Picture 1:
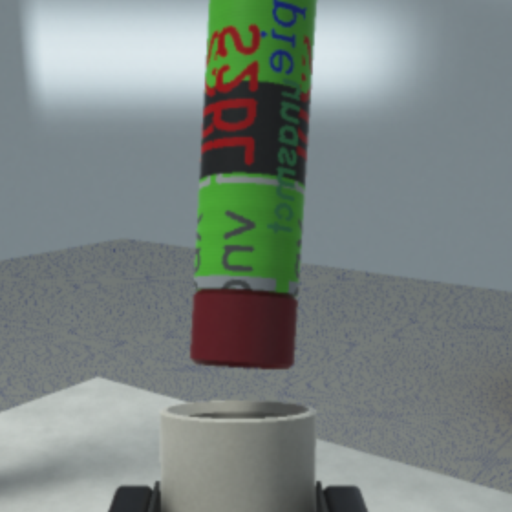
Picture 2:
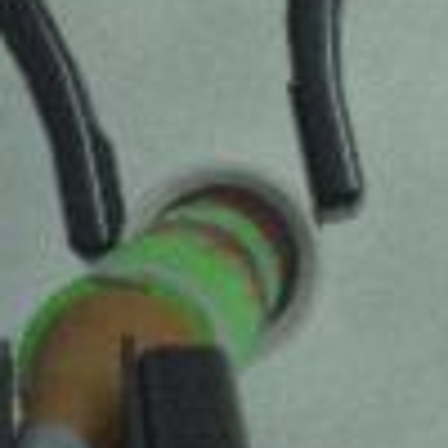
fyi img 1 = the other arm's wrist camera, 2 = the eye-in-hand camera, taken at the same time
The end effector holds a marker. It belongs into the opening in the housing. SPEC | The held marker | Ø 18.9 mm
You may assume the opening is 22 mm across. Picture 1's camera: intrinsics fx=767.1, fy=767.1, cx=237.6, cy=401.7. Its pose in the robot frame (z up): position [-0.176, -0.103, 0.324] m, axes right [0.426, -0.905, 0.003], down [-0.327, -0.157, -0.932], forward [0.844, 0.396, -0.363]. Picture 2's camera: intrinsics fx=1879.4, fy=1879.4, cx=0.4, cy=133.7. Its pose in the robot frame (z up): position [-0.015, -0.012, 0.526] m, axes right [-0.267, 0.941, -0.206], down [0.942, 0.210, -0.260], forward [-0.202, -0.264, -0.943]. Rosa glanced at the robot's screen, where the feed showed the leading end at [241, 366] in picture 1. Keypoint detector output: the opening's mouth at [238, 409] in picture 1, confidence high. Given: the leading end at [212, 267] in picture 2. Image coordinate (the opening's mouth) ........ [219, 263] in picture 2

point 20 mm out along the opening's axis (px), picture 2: [213, 272]
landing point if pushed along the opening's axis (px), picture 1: [241, 409]
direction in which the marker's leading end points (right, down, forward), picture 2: [0.20, -0.04, 0.98]
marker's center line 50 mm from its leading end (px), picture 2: [169, 319]
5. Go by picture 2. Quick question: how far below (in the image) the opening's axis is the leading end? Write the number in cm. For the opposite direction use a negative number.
0.01
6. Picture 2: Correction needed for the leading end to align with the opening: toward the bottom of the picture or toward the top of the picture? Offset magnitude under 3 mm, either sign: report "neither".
neither
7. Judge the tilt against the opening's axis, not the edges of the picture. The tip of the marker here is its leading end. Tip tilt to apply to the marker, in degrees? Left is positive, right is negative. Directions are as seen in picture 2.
+3°
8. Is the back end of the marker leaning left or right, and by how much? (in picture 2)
Left, 3°
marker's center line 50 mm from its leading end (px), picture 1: [258, 84]
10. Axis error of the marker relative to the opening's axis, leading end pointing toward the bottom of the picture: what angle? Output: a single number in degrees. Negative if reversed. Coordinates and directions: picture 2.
-3
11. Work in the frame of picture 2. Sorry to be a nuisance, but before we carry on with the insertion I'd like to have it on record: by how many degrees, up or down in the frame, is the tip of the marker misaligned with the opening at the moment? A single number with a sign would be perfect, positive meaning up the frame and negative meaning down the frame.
+3°
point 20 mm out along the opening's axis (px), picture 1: [238, 298]
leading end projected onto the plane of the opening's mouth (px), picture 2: [215, 264]
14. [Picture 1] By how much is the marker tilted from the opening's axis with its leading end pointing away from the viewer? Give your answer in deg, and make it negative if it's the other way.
-3
